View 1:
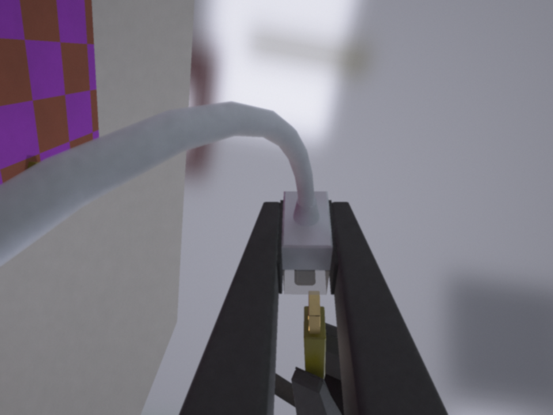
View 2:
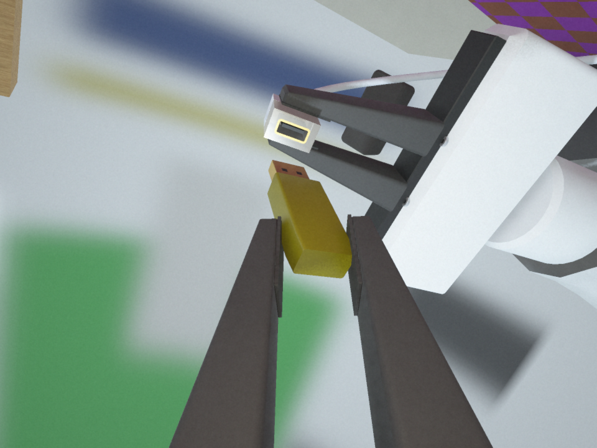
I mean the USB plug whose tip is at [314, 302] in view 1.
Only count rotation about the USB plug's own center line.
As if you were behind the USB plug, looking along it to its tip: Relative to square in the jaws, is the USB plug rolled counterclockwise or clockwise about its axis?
Clockwise

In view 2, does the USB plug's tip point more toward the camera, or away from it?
Away

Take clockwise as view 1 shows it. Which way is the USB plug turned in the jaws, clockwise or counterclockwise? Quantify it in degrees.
23.4 degrees counterclockwise

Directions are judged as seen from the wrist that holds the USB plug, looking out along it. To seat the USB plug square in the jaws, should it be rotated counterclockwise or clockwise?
Counterclockwise

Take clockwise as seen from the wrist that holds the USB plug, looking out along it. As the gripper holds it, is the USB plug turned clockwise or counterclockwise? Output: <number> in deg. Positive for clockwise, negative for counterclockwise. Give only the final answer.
23.4
